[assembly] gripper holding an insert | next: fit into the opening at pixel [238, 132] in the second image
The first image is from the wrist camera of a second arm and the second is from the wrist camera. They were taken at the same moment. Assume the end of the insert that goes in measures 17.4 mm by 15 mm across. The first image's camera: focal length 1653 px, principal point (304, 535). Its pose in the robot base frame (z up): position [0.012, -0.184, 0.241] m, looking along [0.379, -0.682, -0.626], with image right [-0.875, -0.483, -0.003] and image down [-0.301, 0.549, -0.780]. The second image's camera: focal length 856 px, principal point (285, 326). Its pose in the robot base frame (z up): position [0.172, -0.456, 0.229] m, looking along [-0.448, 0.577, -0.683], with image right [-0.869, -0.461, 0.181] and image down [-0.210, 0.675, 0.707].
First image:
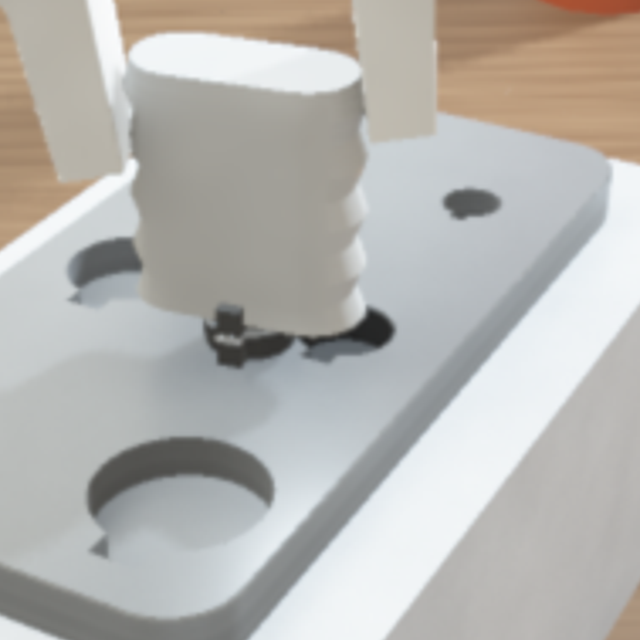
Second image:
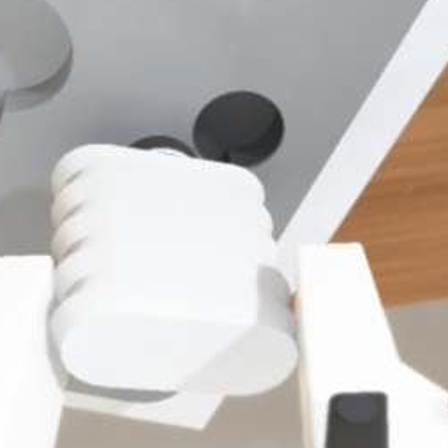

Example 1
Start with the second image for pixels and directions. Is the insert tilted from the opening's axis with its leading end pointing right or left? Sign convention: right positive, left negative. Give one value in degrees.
0
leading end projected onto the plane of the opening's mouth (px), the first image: (251, 344)
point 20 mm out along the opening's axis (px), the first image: (346, 217)
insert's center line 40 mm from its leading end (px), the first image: (245, 99)
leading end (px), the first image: (251, 336)
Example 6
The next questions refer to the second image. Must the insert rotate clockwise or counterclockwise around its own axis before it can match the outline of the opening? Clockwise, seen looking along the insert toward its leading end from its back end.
clockwise
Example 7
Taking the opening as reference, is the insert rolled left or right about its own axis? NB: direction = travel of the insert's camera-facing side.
left
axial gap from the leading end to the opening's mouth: 1.4 mm
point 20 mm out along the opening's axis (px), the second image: (256, 201)
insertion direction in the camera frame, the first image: [0.00, 0.78, 0.63]
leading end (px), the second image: (158, 169)
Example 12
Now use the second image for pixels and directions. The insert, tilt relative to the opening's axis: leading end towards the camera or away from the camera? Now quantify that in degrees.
0 degrees
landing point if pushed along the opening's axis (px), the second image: (157, 165)
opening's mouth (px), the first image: (344, 328)
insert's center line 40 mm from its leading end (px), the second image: (180, 328)
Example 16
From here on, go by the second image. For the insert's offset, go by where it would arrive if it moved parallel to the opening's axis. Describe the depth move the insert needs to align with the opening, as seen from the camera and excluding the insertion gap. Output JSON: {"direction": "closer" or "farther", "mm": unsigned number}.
{"direction": "closer", "mm": 3.6}
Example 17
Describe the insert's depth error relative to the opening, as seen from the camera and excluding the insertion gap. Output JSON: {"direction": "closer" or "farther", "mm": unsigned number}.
{"direction": "farther", "mm": 3.6}
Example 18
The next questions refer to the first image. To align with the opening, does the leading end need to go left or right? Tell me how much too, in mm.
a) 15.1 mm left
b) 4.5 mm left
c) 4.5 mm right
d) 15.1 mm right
d
